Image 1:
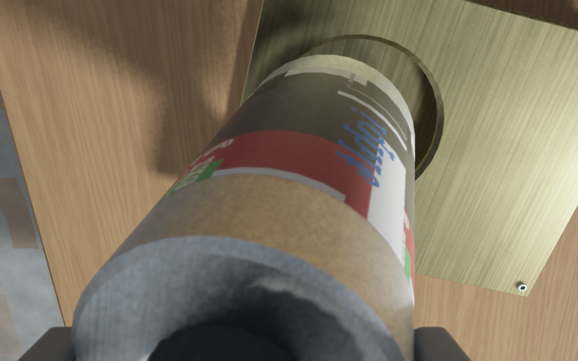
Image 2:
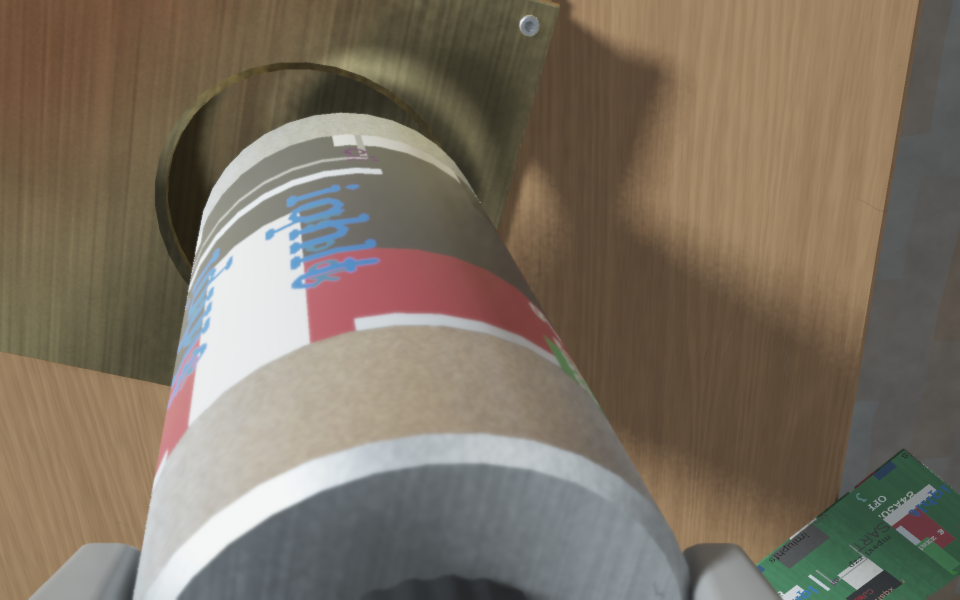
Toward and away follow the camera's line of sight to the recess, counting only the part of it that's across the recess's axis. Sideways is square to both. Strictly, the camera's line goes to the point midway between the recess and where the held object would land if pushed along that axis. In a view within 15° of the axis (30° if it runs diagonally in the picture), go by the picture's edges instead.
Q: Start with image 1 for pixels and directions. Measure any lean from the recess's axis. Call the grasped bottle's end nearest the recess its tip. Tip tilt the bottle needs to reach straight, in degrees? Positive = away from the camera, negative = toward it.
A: -3°
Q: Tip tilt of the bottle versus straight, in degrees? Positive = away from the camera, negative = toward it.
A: +3°
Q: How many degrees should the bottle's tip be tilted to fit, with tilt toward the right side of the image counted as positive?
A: -11°
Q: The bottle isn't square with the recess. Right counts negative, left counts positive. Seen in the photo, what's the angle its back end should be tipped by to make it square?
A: -11°
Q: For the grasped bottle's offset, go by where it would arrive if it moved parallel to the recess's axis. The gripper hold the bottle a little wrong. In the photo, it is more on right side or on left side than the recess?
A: Left side
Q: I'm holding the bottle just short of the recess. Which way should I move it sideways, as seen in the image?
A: Right.
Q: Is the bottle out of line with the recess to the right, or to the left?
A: left
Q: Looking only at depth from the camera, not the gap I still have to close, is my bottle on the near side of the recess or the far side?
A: It's on the near side.
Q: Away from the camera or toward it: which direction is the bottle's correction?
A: Away from the camera.
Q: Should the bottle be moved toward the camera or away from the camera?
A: away from the camera
